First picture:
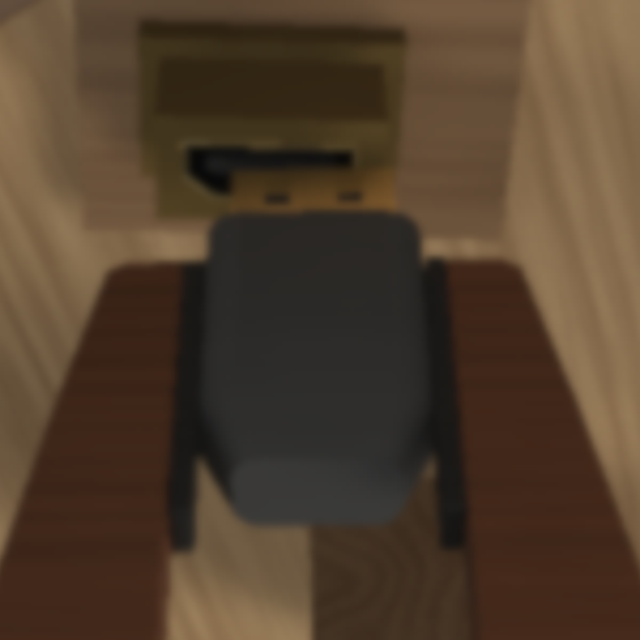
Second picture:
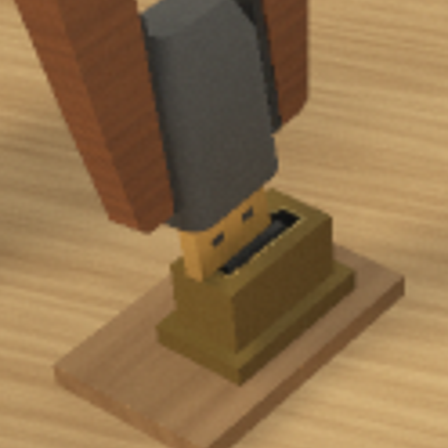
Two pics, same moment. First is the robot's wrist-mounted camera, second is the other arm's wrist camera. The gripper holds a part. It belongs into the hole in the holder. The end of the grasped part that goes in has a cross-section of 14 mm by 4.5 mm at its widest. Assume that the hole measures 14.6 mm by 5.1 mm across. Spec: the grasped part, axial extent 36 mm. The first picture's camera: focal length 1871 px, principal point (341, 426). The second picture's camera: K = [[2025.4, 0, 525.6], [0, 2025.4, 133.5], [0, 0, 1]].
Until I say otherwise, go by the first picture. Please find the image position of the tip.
(313, 187)

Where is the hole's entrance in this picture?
(270, 171)

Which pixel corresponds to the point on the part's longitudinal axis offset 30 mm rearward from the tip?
(316, 433)

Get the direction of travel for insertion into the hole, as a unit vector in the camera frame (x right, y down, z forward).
[-0.02, -0.65, 0.76]

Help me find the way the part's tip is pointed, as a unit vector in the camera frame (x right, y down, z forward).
[-0.02, -0.72, 0.70]

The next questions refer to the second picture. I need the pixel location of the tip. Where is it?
(224, 249)

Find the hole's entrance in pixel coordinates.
(251, 239)

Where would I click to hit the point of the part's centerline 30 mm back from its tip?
(186, 52)

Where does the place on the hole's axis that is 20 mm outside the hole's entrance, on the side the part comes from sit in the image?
(240, 117)

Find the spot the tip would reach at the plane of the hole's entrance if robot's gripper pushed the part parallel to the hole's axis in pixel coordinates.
(224, 251)

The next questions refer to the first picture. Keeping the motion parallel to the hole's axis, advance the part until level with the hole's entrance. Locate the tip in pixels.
(313, 185)

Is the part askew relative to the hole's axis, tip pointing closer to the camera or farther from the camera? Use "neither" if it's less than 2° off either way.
Closer

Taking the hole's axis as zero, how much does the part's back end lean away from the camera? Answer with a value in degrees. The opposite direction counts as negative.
+6

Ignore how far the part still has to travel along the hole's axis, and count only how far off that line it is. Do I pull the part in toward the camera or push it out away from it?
Pull it in toward the camera, 1 mm.

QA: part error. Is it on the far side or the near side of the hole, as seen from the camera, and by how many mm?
Far side, 1 mm

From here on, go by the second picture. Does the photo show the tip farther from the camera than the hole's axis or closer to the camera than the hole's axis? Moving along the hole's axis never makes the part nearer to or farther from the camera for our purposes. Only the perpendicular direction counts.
Closer

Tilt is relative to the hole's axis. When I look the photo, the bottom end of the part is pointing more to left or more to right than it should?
right

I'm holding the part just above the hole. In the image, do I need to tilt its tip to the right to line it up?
No

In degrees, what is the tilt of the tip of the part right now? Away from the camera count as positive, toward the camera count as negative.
-4°

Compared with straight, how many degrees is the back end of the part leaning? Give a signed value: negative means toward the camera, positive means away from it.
+4°
